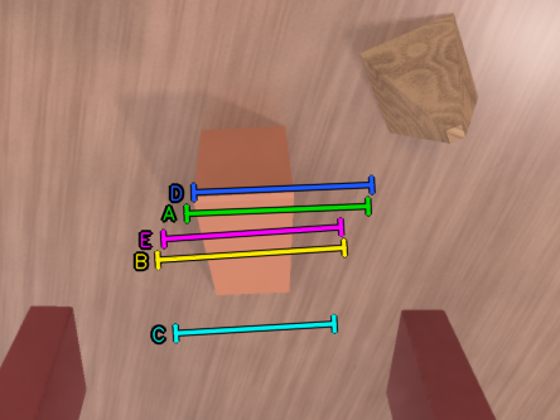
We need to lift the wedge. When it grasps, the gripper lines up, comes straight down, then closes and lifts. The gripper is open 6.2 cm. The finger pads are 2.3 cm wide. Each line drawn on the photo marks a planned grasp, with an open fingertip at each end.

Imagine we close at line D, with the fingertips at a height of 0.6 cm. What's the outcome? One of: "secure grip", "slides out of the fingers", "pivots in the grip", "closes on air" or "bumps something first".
secure grip
